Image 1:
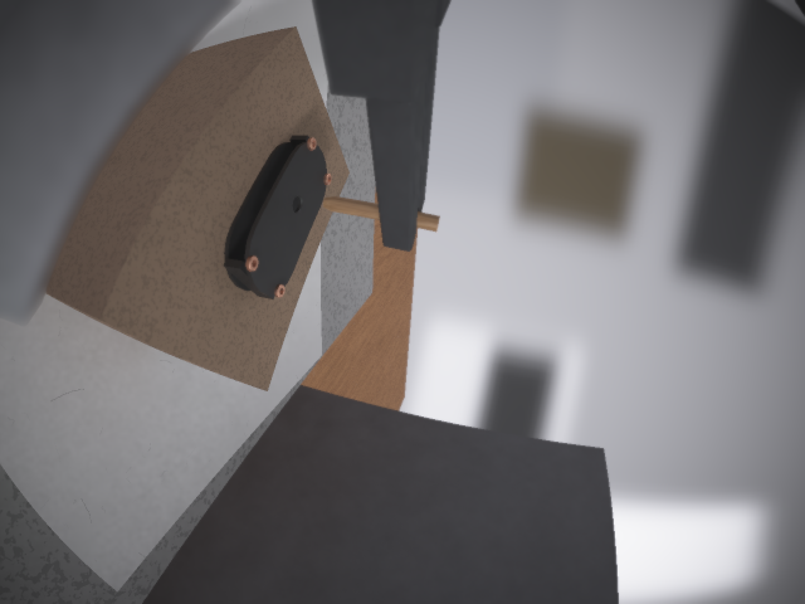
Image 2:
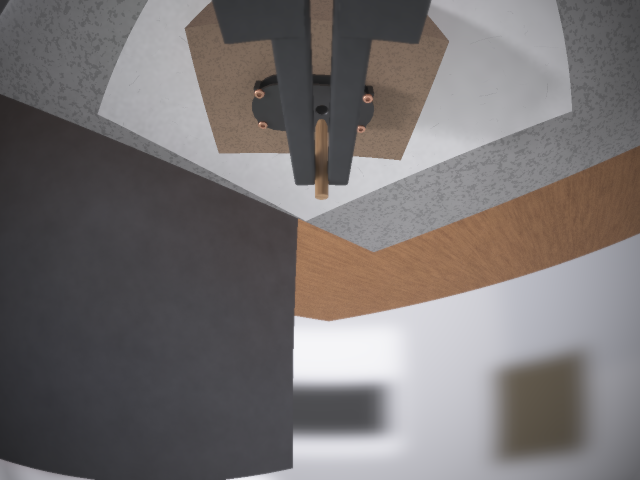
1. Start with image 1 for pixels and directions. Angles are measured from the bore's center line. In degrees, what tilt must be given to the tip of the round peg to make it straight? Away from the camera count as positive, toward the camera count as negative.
+7°
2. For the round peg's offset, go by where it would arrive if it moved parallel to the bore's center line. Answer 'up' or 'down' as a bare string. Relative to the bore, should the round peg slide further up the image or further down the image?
down
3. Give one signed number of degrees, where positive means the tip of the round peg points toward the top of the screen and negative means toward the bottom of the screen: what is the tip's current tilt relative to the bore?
4
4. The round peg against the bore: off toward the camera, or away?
toward the camera
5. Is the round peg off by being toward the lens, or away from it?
Toward the lens, 2.9 mm.
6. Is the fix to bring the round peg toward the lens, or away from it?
Away from the lens, 2.9 mm.
